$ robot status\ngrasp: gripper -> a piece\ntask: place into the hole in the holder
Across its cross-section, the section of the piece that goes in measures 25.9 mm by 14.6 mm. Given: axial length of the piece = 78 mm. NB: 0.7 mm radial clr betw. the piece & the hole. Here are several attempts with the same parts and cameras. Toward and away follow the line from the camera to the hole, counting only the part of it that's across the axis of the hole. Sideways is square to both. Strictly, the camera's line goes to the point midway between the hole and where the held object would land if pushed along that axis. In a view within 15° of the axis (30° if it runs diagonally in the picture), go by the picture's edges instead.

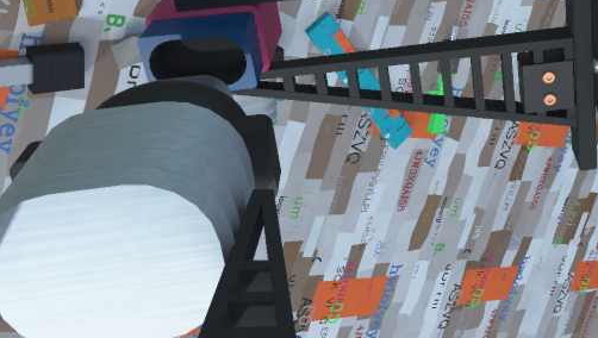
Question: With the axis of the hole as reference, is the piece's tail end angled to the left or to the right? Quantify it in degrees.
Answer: 1° right
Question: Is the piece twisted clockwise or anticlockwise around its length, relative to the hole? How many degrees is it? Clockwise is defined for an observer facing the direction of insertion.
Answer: 1° clockwise
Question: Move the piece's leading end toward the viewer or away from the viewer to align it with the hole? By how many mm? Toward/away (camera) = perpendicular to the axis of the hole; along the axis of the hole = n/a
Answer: 2.2 mm toward
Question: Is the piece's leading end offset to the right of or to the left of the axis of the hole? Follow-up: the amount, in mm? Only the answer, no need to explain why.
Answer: 1.5 mm right
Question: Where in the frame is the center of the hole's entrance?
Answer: x=198, y=63

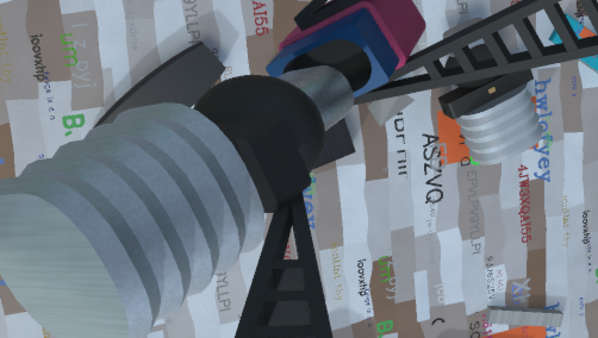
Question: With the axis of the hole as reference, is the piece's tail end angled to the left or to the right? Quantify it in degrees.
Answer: 15° left
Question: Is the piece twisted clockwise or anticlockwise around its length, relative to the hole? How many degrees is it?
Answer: 8° clockwise
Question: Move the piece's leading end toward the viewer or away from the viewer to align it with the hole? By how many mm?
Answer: 2.2 mm away
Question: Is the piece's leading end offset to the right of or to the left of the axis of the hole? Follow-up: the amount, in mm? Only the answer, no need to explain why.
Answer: 1.1 mm right
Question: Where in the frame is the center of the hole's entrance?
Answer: x=326, y=74

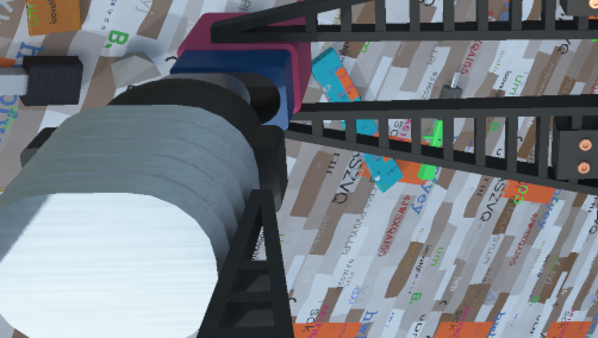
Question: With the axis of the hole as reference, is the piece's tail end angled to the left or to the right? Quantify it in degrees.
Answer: 0°
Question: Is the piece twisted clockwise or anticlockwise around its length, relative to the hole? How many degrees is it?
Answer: 0°
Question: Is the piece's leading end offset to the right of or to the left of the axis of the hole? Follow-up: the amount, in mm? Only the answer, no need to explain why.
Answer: 6.7 mm left
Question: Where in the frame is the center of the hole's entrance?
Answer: x=229, y=99

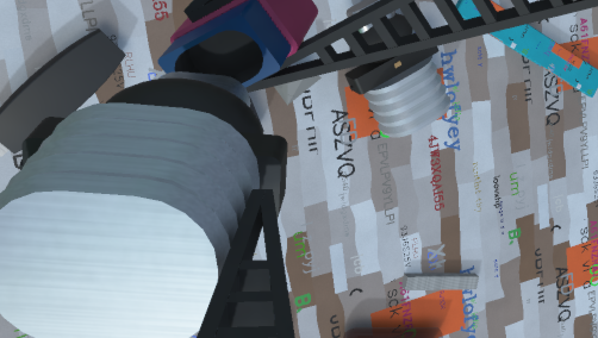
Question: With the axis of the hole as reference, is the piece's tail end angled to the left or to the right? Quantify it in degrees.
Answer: 3° right
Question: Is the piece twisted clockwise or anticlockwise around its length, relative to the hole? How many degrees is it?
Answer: 37° clockwise
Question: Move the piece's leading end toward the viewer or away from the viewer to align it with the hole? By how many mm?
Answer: 2.6 mm toward
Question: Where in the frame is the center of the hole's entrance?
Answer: x=218, y=64

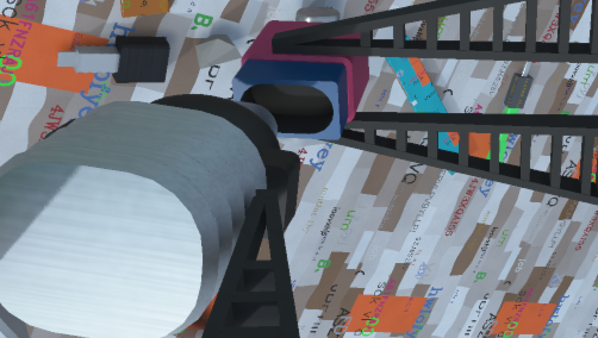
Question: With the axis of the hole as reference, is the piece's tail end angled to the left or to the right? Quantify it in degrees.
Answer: 6° left
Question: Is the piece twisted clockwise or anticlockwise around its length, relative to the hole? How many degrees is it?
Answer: 6° clockwise
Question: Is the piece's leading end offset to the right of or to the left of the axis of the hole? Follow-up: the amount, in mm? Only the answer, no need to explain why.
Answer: 10.7 mm left
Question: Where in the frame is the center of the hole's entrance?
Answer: x=286, y=109

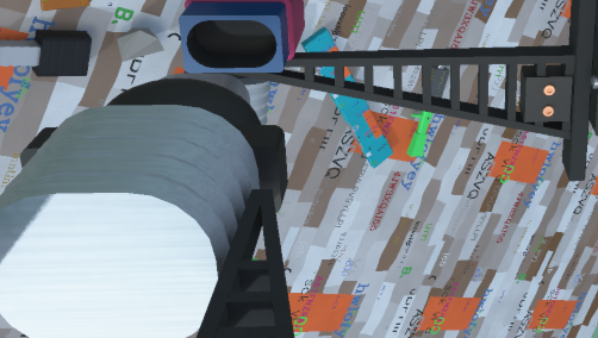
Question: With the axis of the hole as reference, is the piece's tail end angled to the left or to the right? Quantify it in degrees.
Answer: 0°
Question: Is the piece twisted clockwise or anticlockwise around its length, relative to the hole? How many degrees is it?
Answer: 0°
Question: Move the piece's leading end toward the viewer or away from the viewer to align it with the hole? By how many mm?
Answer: 0.0 mm
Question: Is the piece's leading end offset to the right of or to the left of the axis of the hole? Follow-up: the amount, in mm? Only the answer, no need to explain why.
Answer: 0.0 mm
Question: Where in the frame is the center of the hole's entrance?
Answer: x=231, y=44

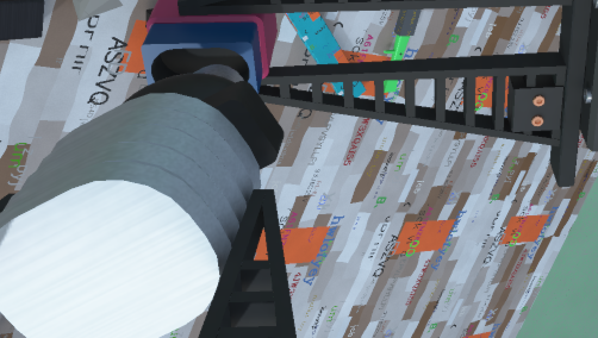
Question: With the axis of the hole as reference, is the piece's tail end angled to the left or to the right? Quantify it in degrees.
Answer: 5° left
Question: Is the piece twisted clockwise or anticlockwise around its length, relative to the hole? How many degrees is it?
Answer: 29° anticlockwise
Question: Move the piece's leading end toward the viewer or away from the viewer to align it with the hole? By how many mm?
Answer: 3.8 mm away
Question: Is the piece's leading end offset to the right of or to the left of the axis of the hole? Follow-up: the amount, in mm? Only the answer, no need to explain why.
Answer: 2.4 mm right
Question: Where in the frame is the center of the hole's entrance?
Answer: x=200, y=72

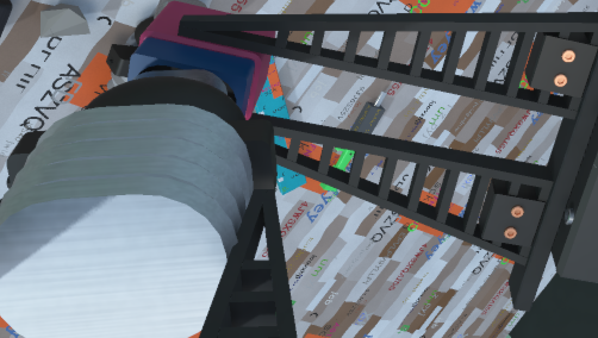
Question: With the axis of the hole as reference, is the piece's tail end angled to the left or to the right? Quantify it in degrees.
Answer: 6° right
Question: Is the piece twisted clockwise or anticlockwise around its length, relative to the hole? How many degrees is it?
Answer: 14° anticlockwise
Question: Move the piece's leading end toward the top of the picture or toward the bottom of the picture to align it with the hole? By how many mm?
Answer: 1.6 mm down
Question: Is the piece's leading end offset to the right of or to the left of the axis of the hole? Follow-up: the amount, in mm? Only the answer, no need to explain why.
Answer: 1.3 mm left
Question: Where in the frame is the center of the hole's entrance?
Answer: x=184, y=97
